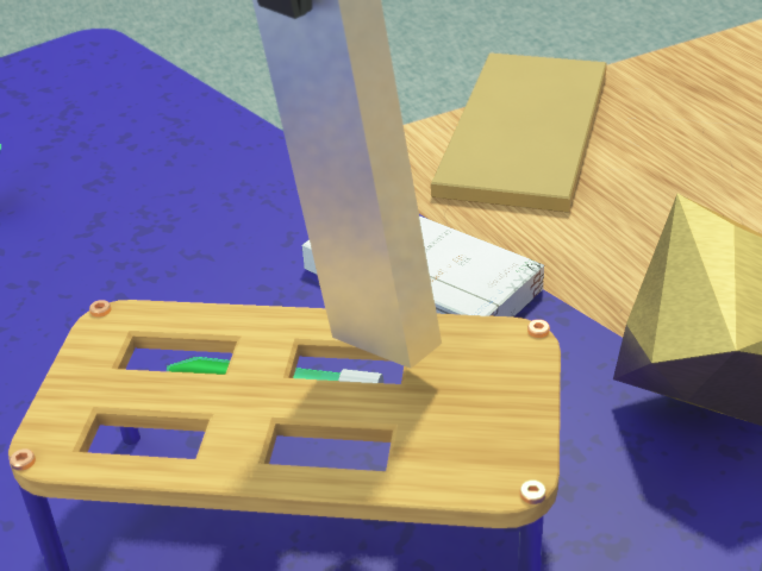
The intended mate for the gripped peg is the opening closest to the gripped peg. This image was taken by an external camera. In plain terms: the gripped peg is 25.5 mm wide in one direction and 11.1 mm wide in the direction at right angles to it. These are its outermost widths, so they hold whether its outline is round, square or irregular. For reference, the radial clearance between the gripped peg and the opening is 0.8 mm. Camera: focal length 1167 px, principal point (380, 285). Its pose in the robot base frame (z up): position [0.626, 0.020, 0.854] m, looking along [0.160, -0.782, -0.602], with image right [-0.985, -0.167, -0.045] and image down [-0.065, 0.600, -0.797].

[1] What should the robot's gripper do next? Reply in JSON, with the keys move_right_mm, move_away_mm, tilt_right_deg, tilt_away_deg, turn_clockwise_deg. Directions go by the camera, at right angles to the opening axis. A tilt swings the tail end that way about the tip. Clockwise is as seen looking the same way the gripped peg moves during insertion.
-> {"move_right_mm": -9.5, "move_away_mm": 1.9, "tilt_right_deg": 7, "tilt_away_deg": -6, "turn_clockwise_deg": -34}
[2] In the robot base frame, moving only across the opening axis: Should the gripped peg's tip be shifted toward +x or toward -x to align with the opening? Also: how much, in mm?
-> +x, 10 mm
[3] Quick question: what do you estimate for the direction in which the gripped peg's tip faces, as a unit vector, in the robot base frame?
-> [-0.14, 0.07, -0.99]
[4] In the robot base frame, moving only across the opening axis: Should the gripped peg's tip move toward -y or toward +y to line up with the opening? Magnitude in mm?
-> 0 mm
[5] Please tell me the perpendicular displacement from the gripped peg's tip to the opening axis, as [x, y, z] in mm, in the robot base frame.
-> [9.7, 0.2, 0.0]
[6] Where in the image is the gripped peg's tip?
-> (386, 340)
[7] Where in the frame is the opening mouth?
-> (347, 360)
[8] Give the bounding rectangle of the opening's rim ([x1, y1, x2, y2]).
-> [287, 341, 406, 381]
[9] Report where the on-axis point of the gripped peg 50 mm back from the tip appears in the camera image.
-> (347, 151)
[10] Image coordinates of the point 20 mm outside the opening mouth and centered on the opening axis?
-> (342, 295)
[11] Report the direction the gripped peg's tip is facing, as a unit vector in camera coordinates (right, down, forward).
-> [0.17, 0.84, 0.52]
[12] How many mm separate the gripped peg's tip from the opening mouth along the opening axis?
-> 7 mm
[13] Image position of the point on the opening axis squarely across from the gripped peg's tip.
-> (346, 338)
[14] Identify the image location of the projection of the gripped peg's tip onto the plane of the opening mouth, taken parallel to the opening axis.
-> (387, 363)
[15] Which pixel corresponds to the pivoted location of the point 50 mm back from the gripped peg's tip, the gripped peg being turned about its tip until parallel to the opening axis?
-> (376, 159)
